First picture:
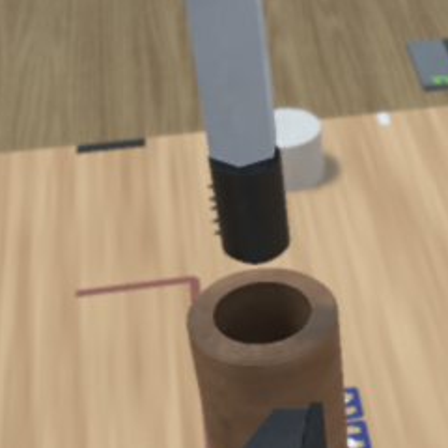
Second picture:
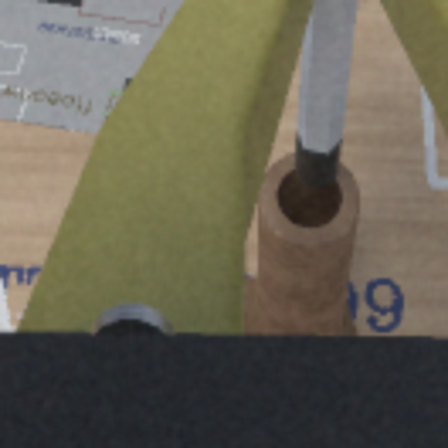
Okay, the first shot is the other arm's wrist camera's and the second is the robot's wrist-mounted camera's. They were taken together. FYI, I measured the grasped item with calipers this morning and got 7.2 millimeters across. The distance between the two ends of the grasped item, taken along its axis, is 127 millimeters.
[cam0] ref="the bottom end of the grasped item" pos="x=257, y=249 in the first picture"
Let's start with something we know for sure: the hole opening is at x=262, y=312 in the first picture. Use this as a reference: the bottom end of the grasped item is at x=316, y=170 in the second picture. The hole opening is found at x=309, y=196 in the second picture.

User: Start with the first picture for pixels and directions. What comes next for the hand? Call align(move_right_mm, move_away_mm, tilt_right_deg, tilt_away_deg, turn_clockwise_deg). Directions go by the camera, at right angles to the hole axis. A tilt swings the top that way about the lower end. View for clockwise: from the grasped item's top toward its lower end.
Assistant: align(-0.3, 0.7, 0, 0, 0)
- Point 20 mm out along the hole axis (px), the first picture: x=242, y=159
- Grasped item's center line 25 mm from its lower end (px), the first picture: x=228, y=31
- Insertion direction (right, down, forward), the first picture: [-0.01, 0.71, 0.70]
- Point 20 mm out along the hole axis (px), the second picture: x=314, y=140
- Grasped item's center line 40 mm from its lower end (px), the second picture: x=327, y=41
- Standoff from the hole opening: 9.2 mm
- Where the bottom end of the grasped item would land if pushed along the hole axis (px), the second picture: x=314, y=194
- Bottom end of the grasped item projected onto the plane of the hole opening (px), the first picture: x=265, y=316
